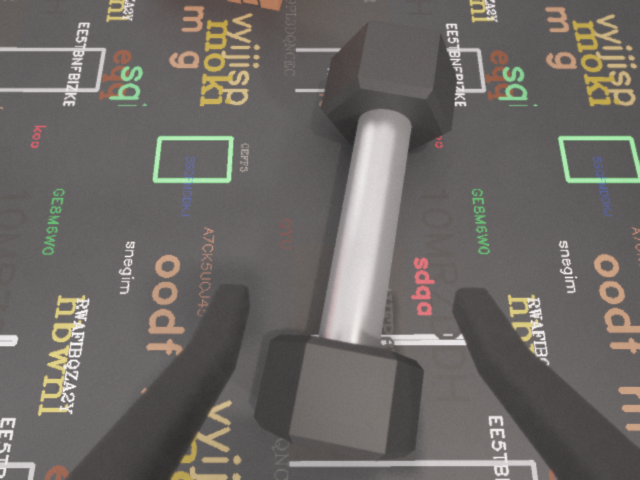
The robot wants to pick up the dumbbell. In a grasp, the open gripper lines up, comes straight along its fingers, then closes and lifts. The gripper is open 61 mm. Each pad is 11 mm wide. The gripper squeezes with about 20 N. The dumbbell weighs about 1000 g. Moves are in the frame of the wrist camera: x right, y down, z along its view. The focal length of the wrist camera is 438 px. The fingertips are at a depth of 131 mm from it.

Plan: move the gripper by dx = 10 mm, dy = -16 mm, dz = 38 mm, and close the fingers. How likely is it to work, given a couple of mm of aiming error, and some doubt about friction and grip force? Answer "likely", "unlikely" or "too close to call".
unlikely

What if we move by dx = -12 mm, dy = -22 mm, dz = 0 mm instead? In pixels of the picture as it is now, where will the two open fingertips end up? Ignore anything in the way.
(208, 225) and (412, 228)

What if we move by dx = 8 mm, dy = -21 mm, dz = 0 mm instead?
(277, 230) and (481, 233)

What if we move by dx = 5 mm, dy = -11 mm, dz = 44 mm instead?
(279, 256) and (431, 259)

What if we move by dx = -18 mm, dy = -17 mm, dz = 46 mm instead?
(222, 240) and (374, 242)
